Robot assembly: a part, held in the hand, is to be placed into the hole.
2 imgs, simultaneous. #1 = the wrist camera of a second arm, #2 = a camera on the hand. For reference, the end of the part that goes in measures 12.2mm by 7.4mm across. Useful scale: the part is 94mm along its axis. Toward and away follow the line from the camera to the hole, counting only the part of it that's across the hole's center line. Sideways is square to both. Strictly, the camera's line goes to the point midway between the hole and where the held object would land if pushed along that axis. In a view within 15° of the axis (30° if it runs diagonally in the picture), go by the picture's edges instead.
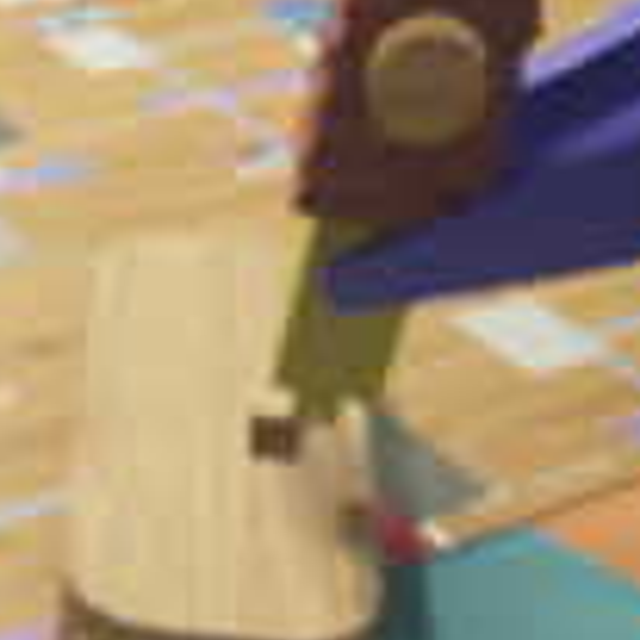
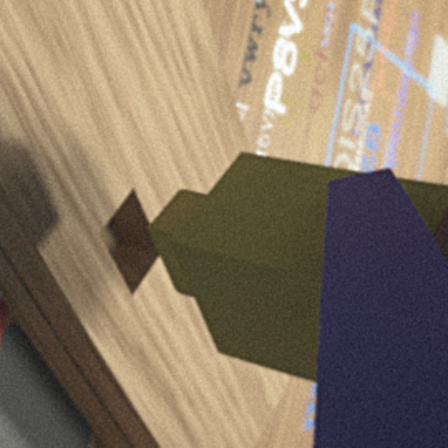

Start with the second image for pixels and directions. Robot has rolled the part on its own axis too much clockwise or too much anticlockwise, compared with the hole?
clockwise
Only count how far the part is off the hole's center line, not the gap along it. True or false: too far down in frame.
False
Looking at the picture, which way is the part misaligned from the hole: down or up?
Up
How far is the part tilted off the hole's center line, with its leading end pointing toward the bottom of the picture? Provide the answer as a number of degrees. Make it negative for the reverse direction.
-1
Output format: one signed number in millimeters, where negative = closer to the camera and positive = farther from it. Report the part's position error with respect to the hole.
-7.7
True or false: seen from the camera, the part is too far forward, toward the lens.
True
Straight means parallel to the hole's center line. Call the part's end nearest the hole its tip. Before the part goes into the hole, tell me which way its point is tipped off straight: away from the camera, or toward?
Away
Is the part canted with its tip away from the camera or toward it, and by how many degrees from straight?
Tip away from the camera, 3°
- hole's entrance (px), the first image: (278, 439)
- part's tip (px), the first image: (311, 404)
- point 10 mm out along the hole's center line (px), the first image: (289, 386)
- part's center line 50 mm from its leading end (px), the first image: (403, 96)
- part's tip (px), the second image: (176, 240)
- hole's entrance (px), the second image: (132, 243)
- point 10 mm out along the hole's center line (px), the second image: (191, 257)
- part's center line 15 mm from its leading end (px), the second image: (276, 266)
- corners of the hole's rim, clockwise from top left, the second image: (133, 187), (163, 251), (132, 296), (98, 233)
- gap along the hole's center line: 11.8 mm
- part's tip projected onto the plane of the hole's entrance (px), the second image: (104, 223)
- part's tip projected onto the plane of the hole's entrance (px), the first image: (297, 467)
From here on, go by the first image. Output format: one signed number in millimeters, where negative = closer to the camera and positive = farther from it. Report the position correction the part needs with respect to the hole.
6.8
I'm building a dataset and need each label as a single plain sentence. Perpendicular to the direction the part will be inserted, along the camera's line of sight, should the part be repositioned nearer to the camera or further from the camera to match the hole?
It should be repositioned further from the camera.
